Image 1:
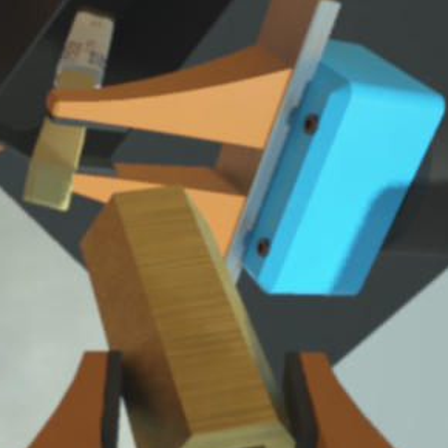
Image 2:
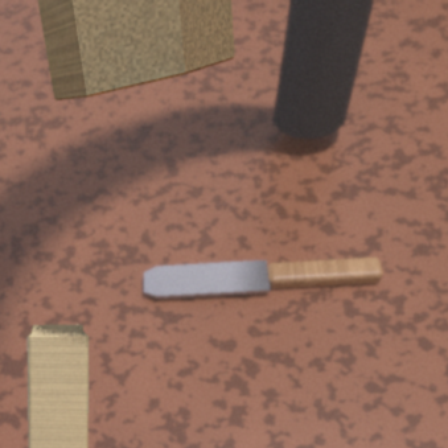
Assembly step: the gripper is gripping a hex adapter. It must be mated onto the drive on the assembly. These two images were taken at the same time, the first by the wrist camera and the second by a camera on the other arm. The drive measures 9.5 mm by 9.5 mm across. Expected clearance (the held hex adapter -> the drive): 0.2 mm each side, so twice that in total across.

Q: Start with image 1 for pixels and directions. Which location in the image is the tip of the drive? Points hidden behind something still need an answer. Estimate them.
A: (48, 188)

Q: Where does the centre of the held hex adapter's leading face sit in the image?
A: (145, 233)

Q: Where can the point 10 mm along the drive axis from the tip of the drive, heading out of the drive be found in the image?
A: (42, 208)

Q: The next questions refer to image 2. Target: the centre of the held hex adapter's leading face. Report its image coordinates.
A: (141, 80)

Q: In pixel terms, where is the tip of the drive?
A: (56, 324)

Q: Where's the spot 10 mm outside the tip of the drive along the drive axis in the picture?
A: (56, 260)

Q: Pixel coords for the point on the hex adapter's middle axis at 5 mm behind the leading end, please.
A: (136, 36)

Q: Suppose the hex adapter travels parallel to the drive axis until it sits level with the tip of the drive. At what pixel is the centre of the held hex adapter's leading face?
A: (137, 321)

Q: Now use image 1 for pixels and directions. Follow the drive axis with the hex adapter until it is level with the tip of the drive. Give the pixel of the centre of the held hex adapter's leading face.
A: (147, 167)

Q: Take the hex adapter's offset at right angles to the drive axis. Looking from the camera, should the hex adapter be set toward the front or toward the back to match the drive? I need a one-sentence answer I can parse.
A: It should be set toward the back.

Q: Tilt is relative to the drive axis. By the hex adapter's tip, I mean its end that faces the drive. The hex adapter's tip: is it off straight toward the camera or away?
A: Toward, by 14°.

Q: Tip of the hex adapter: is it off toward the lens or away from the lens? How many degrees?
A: Toward the lens, 14°

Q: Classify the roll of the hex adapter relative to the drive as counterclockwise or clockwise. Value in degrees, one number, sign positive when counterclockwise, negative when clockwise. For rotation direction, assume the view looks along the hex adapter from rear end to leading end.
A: 15

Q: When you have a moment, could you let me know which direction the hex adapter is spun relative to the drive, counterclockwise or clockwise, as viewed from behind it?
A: Counterclockwise
